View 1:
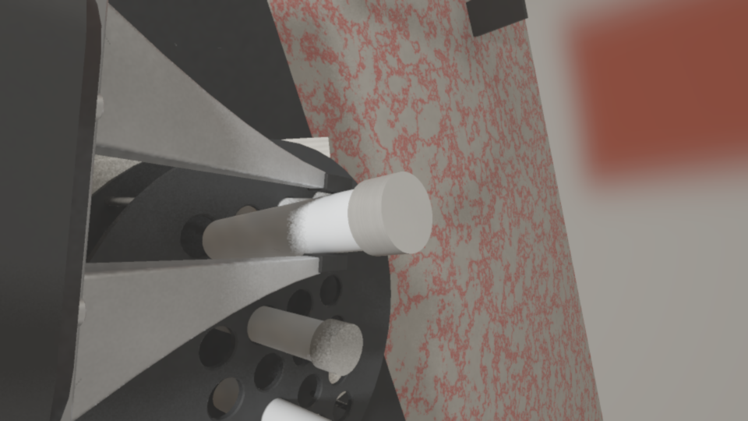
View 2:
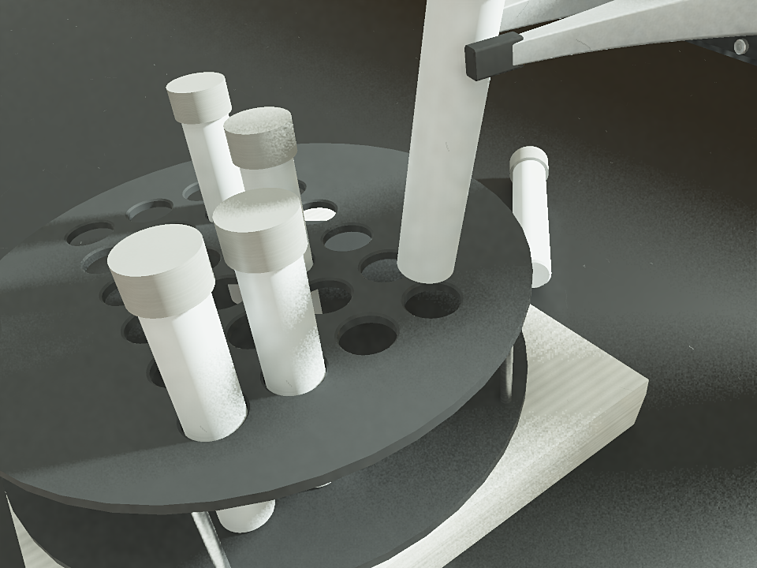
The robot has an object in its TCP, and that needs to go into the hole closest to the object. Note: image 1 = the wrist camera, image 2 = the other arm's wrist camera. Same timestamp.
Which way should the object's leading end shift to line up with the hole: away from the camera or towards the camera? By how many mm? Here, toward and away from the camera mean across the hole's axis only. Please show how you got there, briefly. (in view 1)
View 1: tip at (222, 240), hole at (202, 237)
View 2: tip at (425, 266), hole at (432, 298)
Let g be the gap along the axis, d the offset away from view 1's camera, and s the offset downward in view 1
s ≈ 0.6 mm
In view 1 it looks 10.2 mm out along the axis: 0.53 g + 0.85 d = 10.2
In view 2 it looks 12.9 mm out along the axis: 0.79 g - 0.18 d + 0.59 s = 12.9
Solving: g = 16.3 mm, d = 1.8 mm
Answer: 1.8 mm towards
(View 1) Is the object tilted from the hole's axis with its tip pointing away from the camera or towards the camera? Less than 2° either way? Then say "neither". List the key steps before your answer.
Tip at (222, 240)
50 mm back along its center line: (277, 232)
If it were straight, that would be at (287, 248)
The difference has a component of 11.0 px towards the camera
At about 1.68 px/mm, that's 11.0 / 1.68 = 6.5 mm
Its back end leans asin(6.5 / 50) = 7° that way, so its tip points away from the camera
Answer: away
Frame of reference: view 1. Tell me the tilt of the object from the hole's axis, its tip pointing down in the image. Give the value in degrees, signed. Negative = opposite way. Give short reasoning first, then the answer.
Tip at (222, 240)
50 mm back along its center line: (277, 232)
If it were straight, that would be at (287, 248)
The difference has a component of 14.9 px up in the image
At about 2.22 px/mm, that's 14.9 / 2.22 = 6.7 mm
Its back end leans asin(6.7 / 50) = 8° that way, so its tip points down in the image
Answer: 8
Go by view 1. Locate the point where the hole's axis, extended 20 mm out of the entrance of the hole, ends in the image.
(223, 239)
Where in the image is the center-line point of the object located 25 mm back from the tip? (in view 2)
(433, 215)
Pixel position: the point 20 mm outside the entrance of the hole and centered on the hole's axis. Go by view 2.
(429, 258)
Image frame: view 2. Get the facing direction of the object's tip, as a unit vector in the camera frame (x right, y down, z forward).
[-0.07, 0.74, 0.67]
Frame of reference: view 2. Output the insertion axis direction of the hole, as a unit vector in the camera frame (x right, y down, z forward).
[0.09, 0.80, 0.59]
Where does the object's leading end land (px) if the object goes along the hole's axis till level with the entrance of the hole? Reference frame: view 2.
(427, 298)
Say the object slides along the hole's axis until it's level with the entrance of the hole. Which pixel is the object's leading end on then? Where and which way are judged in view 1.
(204, 238)
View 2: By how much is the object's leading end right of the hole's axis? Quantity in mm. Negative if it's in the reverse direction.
-2.0
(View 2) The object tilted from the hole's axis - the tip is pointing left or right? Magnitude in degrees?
9° left
